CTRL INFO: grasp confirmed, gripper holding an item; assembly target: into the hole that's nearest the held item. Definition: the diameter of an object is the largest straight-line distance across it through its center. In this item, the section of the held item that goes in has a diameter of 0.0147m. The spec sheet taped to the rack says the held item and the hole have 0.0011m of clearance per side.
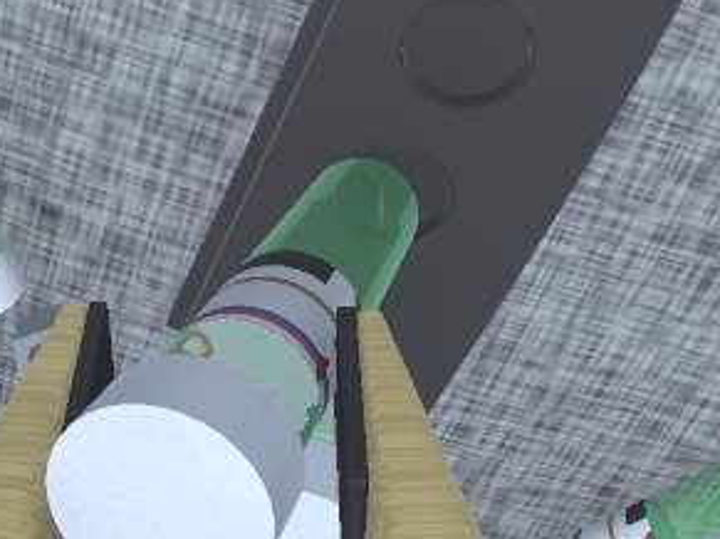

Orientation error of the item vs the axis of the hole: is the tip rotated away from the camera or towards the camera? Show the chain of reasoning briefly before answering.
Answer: Tip at (364, 209)
50 mm back along its center line: (259, 363)
If it were straight, that would be at (331, 492)
The difference has a component of 100.8 px towards the camera
At about 7.13 px/mm, that's 100.8 / 7.13 = 14.1 mm
Its back end leans asin(14.1 / 50) = 16° that way, so its tip points away from the camera
Answer: away
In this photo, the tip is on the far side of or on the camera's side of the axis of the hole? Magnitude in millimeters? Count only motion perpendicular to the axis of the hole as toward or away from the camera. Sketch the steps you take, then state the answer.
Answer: Tip at (364, 209), hole at (391, 196)
Gap along the axis ≈ 8.8 mm
Pushed straight in, it lands at (368, 173)
Its miss has a component of 21.4 px towards the camera
Scale that way ≈ 5.97 px/mm
Offset = 21.4 / 5.97 = 3.6 mm
Answer: camera's side, 3.6 mm
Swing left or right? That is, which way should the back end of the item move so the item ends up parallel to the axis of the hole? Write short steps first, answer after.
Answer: Tip at (364, 209)
50 mm back along its center line: (259, 363)
If it were straight, that would be at (331, 492)
The difference has a component of 81.2 px left
At about 10.58 px/mm, that's 81.2 / 10.58 = 7.7 mm
Its back end leans asin(7.7 / 50) = 9° that way, so its tip points right
Answer: right
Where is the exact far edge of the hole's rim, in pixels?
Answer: (386, 244)
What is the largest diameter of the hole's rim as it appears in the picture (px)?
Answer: 121 px
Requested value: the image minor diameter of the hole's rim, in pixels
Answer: 99 px
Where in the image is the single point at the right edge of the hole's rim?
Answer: (451, 201)
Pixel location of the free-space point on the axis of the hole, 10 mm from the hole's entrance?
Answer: (387, 238)
